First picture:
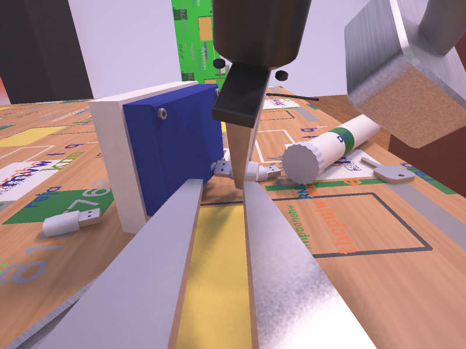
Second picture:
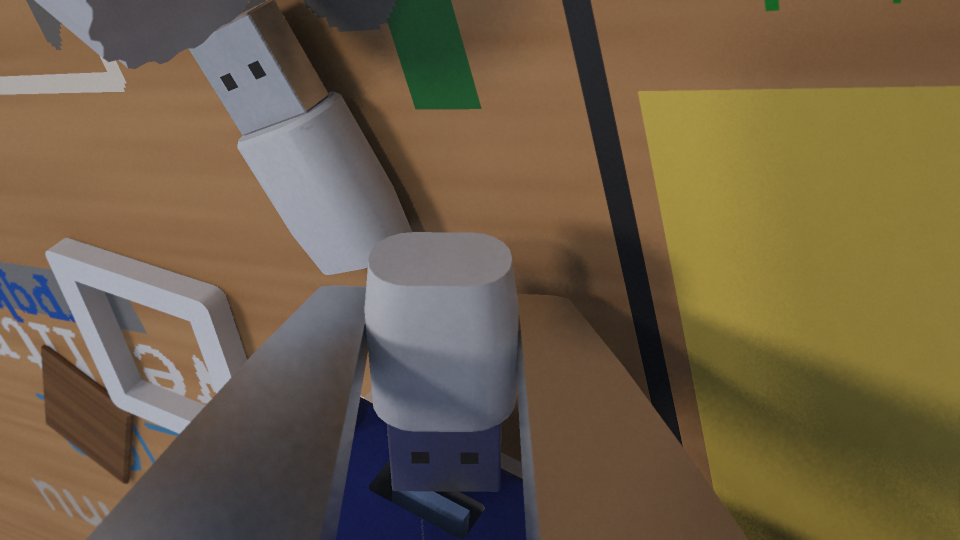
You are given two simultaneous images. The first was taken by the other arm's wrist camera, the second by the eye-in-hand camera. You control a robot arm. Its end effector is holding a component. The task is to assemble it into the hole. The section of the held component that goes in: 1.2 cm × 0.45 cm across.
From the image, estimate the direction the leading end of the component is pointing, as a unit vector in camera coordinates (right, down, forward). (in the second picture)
[0.00, 0.79, 0.61]

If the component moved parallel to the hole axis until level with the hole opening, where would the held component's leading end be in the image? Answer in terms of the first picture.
x=214, y=168

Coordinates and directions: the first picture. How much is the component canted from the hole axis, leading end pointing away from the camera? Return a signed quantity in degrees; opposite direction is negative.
-6

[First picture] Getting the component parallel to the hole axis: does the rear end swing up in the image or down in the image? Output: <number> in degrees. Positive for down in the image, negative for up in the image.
0

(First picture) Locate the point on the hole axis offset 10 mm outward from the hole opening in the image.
x=227, y=165

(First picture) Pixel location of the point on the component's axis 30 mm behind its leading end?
x=256, y=171

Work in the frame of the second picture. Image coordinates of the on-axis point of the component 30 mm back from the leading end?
x=440, y=264

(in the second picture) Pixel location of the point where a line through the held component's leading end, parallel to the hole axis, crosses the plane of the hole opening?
x=446, y=485

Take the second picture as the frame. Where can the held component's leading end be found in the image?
x=446, y=477

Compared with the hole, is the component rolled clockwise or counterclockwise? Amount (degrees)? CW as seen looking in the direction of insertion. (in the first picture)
counterclockwise, 29°

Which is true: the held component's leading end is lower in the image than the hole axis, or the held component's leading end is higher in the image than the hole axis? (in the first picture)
lower

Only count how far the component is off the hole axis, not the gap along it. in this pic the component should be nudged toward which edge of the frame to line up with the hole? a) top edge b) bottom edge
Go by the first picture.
a

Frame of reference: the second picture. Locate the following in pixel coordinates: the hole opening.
x=426, y=497

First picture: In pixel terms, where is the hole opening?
x=214, y=164

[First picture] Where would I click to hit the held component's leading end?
x=216, y=168

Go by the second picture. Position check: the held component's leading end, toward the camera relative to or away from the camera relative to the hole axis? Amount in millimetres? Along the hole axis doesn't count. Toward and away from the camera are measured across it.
away, 1.6 mm

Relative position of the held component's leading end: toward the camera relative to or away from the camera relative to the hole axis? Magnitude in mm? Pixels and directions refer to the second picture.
away, 1.6 mm
